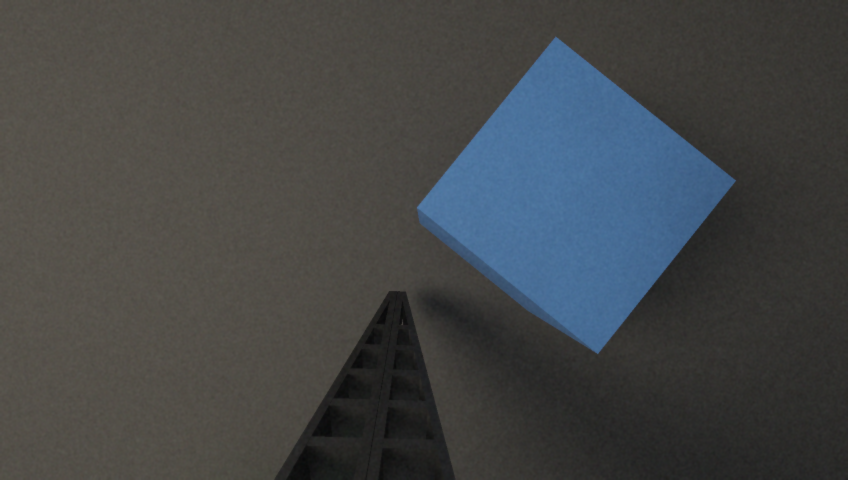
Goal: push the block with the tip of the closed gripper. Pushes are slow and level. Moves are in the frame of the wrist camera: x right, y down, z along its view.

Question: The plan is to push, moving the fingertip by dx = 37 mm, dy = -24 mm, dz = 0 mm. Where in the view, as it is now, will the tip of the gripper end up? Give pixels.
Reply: (487, 239)

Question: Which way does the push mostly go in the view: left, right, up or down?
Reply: right

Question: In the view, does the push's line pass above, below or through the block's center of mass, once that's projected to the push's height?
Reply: Through it

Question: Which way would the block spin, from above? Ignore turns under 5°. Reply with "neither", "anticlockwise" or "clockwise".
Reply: neither

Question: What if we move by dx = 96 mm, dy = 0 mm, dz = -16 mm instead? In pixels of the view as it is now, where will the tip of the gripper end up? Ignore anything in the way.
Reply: (659, 306)

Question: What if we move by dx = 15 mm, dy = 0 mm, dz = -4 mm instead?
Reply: (434, 301)

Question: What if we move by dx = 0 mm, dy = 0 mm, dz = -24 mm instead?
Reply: (392, 311)

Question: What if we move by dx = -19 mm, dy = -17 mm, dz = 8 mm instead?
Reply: (354, 256)

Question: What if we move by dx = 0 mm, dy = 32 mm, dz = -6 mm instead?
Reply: (396, 384)
